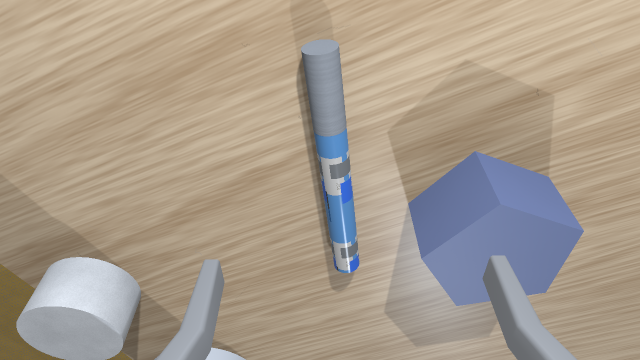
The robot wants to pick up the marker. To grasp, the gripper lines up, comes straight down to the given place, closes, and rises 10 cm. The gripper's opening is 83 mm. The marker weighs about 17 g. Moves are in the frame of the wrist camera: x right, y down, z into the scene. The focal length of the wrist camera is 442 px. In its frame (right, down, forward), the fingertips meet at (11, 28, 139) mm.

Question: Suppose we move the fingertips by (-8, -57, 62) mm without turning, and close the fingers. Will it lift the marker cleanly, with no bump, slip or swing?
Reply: No.

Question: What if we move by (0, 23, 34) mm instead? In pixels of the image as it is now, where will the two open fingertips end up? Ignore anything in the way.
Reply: (241, 312) and (453, 309)

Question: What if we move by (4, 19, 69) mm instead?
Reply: (263, 282) and (440, 279)
